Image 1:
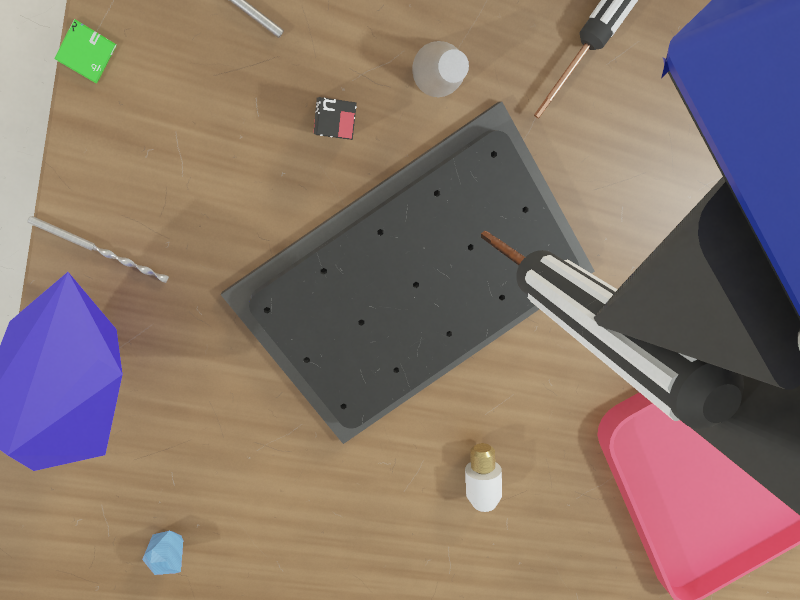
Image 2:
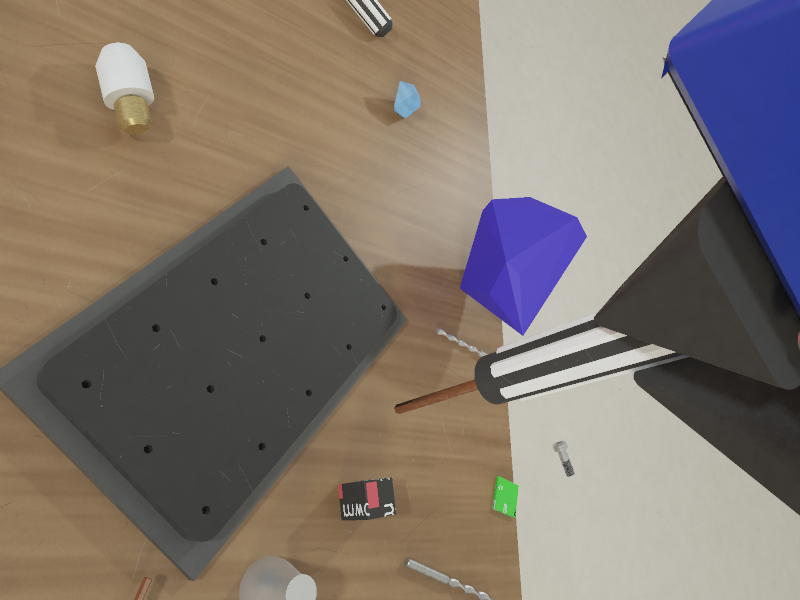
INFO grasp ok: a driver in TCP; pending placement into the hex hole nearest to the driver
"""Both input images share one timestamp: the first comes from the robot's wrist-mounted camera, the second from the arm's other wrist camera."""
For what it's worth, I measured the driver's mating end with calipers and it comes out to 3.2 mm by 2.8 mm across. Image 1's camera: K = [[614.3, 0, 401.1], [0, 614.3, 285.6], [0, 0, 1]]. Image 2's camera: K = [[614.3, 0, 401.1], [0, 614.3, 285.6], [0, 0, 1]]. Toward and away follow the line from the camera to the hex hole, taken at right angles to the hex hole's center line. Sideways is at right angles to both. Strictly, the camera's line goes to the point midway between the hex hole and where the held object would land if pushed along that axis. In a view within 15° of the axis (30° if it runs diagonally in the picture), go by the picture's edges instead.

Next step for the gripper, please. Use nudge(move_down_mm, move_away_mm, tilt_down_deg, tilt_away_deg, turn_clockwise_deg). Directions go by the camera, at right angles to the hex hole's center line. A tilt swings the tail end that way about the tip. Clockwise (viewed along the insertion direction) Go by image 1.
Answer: nudge(-4.6, 2.5, -2, -3, 3)
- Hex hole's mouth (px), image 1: [437, 193]
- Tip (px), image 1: [484, 234]
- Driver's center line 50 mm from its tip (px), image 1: [548, 279]
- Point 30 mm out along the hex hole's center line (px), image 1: [453, 202]
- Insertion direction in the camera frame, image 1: [-0.19, -0.28, 0.94]
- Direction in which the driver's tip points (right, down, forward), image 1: [-0.23, -0.33, 0.92]
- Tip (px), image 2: [397, 409]
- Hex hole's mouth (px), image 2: [261, 446]
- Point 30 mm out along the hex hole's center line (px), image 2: [298, 438]
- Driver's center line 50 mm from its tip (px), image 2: [508, 374]
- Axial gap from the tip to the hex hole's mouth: 86.3 mm
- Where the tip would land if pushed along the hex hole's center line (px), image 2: [270, 437]
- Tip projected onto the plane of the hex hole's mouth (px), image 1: [428, 199]
